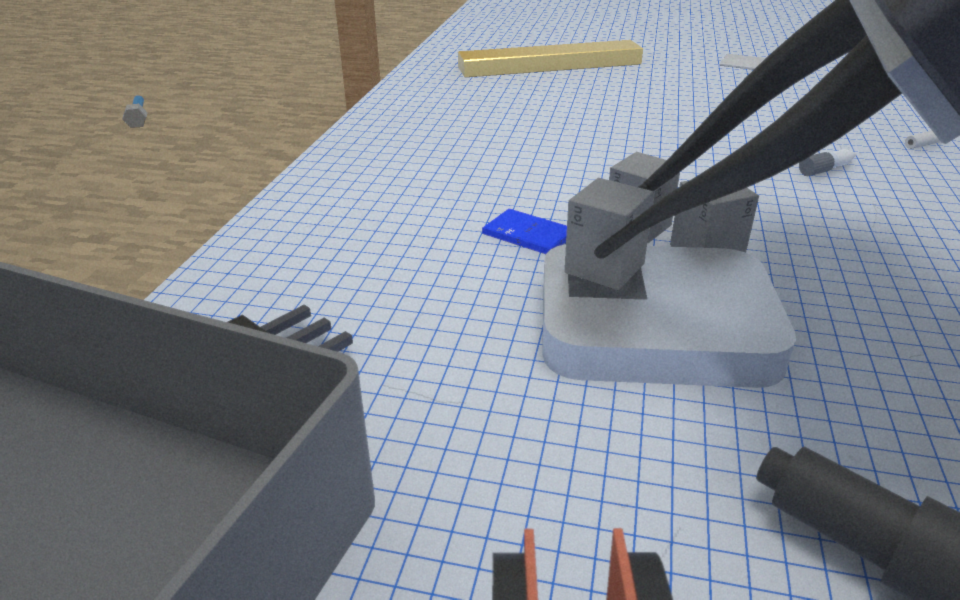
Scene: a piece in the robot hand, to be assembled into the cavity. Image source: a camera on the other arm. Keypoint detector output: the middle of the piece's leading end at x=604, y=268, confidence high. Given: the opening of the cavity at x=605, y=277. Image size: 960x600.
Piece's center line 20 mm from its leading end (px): x=609, y=221
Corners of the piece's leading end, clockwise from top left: x=564, y=273, x=592, y=248, x=644, y=264, x=618, y=291
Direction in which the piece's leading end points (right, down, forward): [0.02, 0.83, 0.56]
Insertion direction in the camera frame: [0.01, 0.83, 0.56]
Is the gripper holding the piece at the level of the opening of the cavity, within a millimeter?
Yes
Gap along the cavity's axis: 0 mm
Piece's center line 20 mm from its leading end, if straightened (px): x=609, y=221
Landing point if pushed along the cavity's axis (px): x=604, y=269
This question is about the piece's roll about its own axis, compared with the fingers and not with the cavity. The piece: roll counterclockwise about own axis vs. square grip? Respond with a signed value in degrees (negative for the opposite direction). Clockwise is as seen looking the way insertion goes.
-18
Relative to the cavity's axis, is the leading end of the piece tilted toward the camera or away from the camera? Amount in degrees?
0°
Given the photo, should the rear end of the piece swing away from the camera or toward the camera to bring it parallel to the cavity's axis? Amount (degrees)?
0°
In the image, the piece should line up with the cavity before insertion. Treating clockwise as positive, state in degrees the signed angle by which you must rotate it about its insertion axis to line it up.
-31°
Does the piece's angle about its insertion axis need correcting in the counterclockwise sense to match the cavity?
Yes.
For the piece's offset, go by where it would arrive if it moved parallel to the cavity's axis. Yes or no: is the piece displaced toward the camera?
No
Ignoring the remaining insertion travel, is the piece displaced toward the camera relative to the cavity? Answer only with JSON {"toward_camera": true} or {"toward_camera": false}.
{"toward_camera": false}
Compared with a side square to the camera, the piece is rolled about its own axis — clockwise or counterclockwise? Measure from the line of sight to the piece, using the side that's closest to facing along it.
Clockwise
